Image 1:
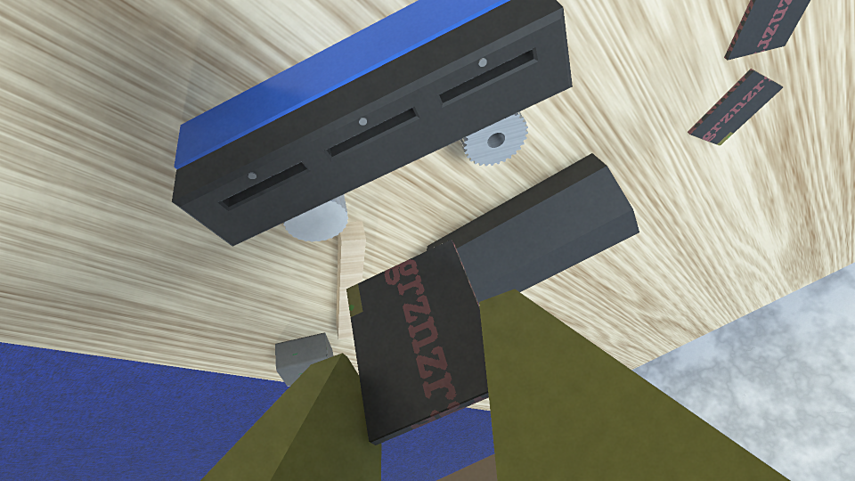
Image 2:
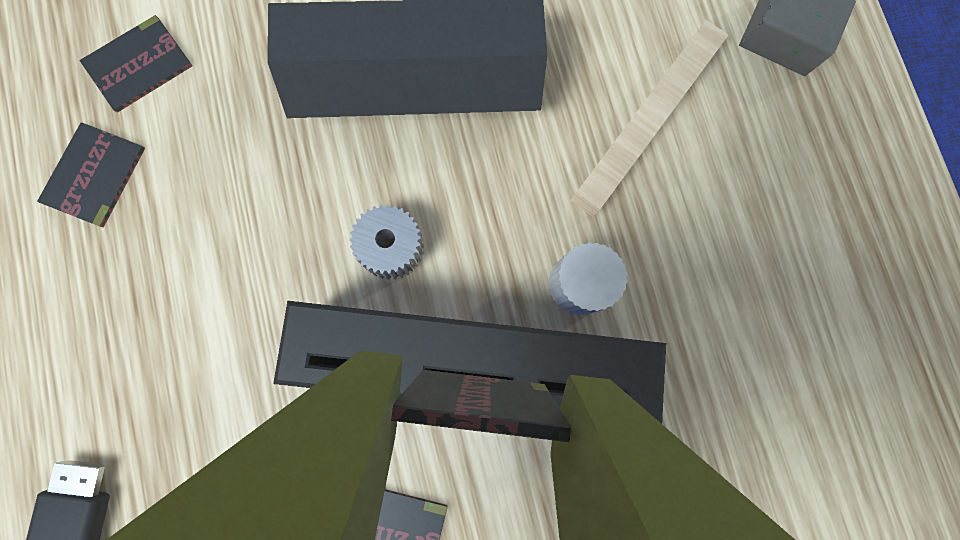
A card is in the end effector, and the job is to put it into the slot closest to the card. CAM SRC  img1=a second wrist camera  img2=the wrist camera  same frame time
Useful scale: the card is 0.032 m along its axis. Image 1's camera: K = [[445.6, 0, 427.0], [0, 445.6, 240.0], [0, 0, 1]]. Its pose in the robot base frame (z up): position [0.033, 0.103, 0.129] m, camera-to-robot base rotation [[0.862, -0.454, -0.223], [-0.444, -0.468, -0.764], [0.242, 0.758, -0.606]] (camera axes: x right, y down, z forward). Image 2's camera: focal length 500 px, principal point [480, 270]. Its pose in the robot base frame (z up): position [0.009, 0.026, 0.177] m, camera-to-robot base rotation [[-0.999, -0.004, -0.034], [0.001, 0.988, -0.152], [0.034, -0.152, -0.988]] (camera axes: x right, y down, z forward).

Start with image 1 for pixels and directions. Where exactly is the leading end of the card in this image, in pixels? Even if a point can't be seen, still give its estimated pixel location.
[400, 266]
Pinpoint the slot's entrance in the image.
[371, 134]
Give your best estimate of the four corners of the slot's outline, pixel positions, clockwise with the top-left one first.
[326, 151], [412, 109], [417, 117], [332, 158]
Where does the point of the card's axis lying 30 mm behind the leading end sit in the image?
[437, 403]
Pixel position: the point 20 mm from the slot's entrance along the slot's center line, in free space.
[386, 188]
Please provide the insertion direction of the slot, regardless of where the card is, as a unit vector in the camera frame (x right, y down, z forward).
[-0.24, -0.76, 0.61]
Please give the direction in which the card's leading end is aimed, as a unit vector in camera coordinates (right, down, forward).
[-0.24, -0.68, 0.69]
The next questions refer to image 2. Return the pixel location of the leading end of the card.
[482, 382]
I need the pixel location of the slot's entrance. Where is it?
[469, 378]
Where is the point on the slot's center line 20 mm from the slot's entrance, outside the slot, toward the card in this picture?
[470, 383]
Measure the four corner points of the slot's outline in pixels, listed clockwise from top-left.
[425, 368], [514, 378], [513, 388], [423, 378]
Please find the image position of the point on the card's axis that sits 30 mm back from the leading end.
[480, 420]
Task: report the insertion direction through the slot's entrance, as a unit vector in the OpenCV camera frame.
[-0.03, 0.15, 0.99]
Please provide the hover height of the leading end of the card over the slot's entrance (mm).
40.5 mm
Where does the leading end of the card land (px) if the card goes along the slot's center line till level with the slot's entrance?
[476, 371]
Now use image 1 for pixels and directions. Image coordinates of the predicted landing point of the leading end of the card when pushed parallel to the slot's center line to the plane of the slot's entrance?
[368, 143]
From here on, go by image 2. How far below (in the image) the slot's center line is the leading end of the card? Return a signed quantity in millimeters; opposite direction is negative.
-1.7
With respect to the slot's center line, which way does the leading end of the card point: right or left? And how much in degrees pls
Right, 2.8°
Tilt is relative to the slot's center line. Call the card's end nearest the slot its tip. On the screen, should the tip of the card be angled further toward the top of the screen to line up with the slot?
No
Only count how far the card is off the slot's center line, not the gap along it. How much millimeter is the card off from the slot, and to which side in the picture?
2.2 mm to the right
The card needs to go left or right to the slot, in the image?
Left
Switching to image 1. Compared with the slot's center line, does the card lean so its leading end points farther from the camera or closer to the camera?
Farther
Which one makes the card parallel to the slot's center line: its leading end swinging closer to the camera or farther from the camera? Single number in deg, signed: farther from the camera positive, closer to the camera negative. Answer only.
-6.5
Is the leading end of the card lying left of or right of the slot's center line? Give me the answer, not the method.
Left
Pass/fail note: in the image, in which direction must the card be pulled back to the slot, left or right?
Right
